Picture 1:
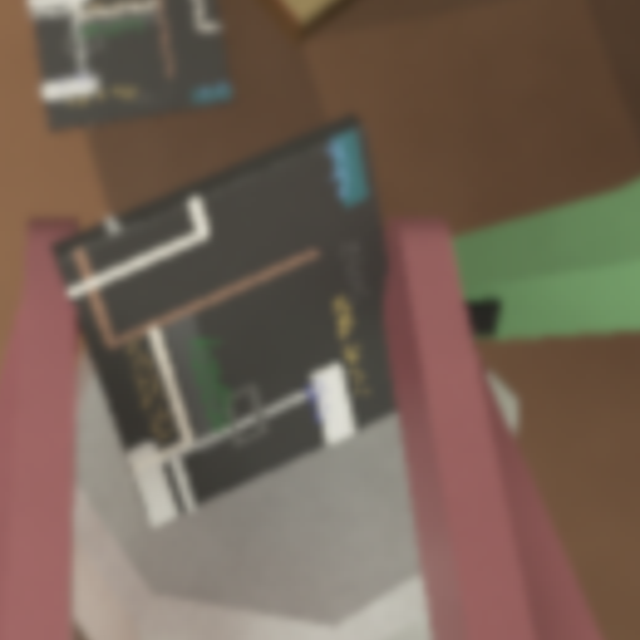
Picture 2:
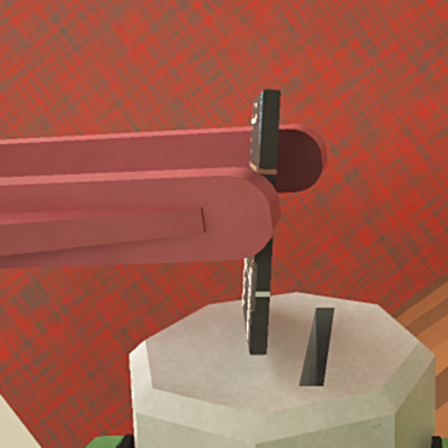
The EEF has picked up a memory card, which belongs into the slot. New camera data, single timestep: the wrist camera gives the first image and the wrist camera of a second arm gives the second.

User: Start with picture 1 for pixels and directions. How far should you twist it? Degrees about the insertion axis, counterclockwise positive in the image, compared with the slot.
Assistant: -13
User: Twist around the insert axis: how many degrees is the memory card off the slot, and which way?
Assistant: 13°, counterclockwise
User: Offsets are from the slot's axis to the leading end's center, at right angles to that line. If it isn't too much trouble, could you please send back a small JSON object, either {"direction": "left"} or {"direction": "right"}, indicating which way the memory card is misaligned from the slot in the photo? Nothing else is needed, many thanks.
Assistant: {"direction": "right"}
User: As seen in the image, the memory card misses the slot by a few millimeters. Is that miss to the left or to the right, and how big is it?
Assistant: To the right, 1 mm
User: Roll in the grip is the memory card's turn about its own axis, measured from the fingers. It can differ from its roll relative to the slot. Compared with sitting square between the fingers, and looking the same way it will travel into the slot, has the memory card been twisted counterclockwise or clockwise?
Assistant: counterclockwise
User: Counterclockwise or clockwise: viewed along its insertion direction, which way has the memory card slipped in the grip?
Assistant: It has slipped counterclockwise in the grip.
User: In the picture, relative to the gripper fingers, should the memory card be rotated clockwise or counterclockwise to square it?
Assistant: It should be rotated clockwise.
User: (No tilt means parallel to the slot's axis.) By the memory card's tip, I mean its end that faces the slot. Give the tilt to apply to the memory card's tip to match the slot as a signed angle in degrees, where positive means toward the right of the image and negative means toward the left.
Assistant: -8°
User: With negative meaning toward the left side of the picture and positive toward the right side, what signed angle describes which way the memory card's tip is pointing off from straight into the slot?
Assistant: +8°
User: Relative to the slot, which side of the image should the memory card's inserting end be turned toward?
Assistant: Left
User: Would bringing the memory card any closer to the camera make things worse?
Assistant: Yes
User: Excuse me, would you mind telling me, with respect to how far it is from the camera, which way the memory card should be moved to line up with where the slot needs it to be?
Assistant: Farther from the camera
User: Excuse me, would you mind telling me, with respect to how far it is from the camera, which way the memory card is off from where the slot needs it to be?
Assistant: Too near the camera
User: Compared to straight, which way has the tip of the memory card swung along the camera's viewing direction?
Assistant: Toward the camera
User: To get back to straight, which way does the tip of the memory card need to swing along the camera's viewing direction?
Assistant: Away from the camera
